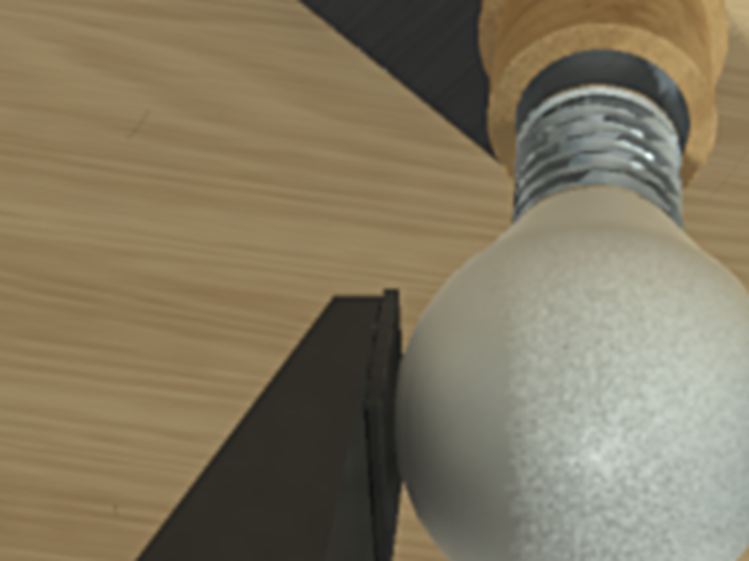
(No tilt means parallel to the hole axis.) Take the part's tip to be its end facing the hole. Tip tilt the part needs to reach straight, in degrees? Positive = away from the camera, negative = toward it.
+5°
